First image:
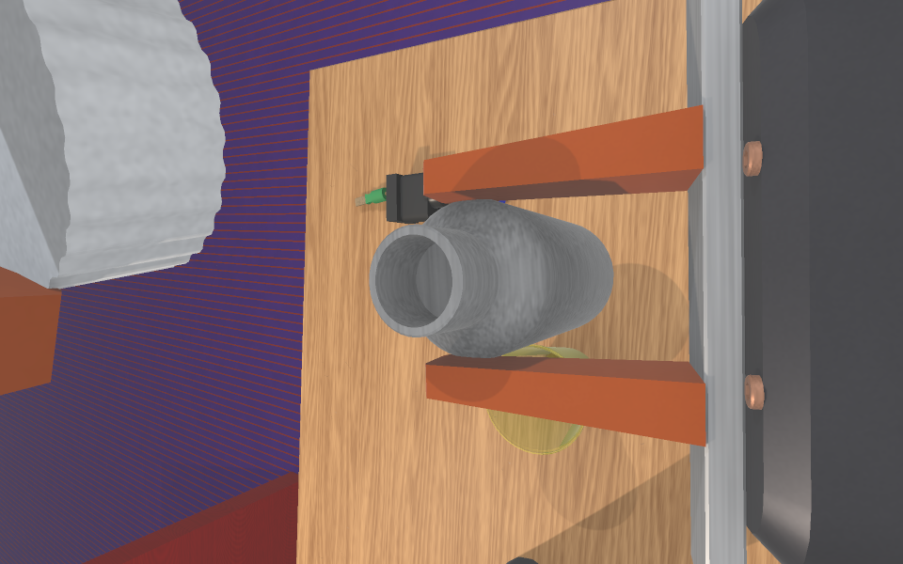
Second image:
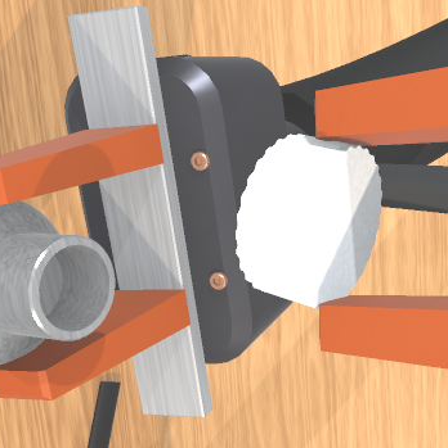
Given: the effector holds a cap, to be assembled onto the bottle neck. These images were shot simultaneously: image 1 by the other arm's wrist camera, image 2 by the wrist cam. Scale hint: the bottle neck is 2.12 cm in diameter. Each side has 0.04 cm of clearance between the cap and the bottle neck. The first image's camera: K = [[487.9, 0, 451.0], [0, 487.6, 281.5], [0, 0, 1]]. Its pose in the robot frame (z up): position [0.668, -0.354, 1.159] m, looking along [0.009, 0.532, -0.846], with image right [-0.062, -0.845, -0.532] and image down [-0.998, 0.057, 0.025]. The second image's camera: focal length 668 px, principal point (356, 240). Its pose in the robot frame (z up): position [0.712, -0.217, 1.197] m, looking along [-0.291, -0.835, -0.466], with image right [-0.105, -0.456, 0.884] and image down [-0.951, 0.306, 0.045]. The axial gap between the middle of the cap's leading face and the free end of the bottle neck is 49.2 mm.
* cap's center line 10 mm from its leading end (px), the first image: (4, 125)
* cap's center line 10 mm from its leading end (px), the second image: (338, 227)
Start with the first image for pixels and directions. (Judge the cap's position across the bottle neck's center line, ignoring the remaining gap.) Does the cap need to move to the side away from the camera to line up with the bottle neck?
Yes
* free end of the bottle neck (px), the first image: (412, 281)
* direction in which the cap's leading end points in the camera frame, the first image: [0.53, -0.22, 0.82]
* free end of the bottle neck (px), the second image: (76, 288)
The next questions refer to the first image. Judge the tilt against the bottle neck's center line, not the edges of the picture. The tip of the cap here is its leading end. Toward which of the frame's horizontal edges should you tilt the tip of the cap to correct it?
Toward the bottom edge
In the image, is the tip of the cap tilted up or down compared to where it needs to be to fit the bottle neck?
up
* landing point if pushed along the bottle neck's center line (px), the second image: (73, 210)
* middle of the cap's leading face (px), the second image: (285, 213)
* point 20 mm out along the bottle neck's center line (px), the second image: (153, 294)
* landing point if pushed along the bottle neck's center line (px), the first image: (423, 197)
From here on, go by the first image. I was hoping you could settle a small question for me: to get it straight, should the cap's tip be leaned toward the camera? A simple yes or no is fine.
No
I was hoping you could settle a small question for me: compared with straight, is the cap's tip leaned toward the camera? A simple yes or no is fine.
Yes
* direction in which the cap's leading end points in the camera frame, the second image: [-0.88, -0.23, 0.42]
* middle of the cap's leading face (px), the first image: (139, 130)
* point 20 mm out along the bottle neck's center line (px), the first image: (336, 283)
